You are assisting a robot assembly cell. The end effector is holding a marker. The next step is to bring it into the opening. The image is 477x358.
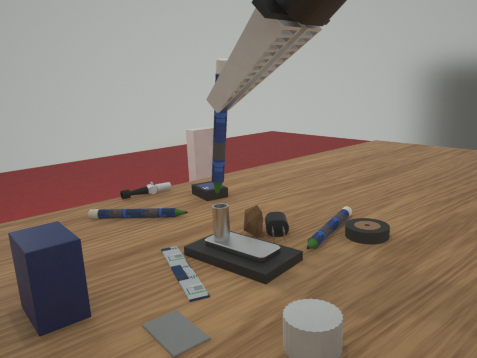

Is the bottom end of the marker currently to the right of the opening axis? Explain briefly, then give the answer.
Lower end at (217, 196), opening at (220, 205)
Gap along the axis ≈ 10.7 mm
Pushed straight in, it lands at (217, 205)
Its miss has a component of 2.6 px to the left
Scale that way ≈ 0.92 px/mm
Offset = 2.6 / 0.92 = 2.8 mm
=> no

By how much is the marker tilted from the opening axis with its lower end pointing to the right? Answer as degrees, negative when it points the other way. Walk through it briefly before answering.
Lower end at (217, 196)
50 mm back along its center line: (219, 151)
If it were straight, that would be at (214, 150)
The difference has a component of 4.2 px to the right
At about 0.95 px/mm, that's 4.2 / 0.95 = 4.4 mm
Its top leans asin(4.4 / 50) = 5° that way, so its lower end points to the left
=> -5

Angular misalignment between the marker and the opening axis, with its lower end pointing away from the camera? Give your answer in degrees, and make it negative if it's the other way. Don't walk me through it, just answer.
7
